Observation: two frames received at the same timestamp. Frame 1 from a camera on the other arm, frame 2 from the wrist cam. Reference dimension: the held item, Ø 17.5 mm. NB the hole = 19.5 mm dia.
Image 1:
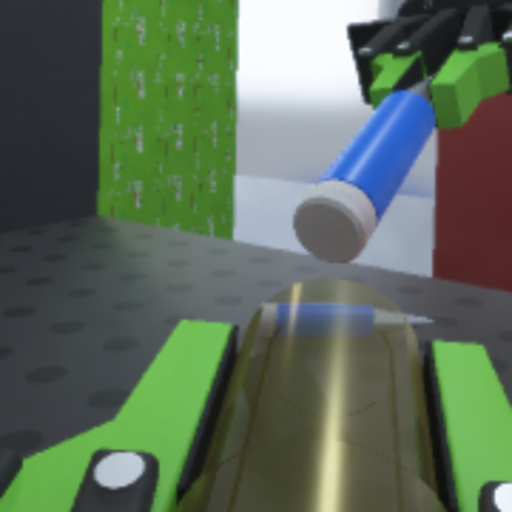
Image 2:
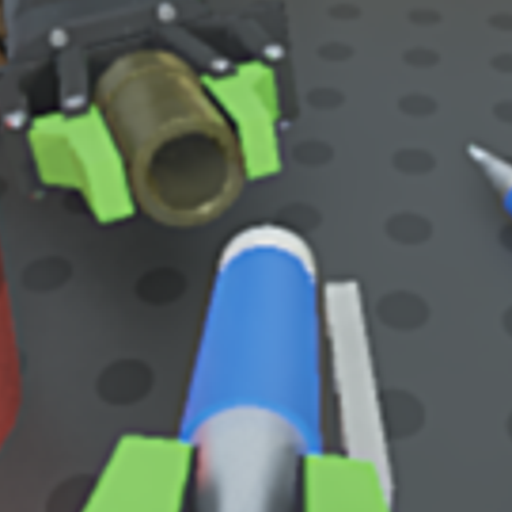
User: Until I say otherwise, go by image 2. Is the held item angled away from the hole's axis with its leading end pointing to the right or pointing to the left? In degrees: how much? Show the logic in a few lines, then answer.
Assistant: Leading end at (267, 270)
50 mm back along its center line: (253, 411)
If it were straight, that would be at (382, 447)
The difference has a component of 122.9 px to the left
At about 7.04 px/mm, that's 122.9 / 7.04 = 17.5 mm
Its tail end leans asin(17.5 / 50) = 20° that way, so its leading end points to the right
Final answer: 20° right

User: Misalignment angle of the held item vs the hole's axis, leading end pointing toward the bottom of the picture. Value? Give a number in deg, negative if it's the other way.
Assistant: 10
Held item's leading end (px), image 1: (326, 233)
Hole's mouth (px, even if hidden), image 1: (330, 358)
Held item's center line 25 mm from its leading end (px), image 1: (365, 178)
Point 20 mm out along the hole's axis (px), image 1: (335, 291)
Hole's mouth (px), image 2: (190, 173)
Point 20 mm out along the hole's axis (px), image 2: (213, 211)
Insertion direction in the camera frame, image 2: [-0.35, -0.38, 0.86]
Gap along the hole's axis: 46.0 mm
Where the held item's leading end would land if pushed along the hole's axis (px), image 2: (204, 172)
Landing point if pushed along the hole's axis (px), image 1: (309, 359)

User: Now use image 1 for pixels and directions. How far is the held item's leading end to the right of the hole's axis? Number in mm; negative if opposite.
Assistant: -3.2
